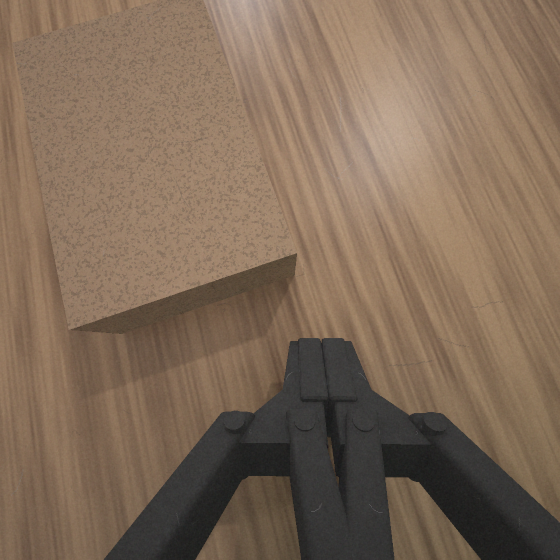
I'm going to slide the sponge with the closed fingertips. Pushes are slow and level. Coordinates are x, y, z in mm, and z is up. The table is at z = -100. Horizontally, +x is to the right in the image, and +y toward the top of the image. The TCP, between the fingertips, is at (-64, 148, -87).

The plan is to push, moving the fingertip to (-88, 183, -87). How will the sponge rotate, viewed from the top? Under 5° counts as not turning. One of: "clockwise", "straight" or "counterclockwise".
straight
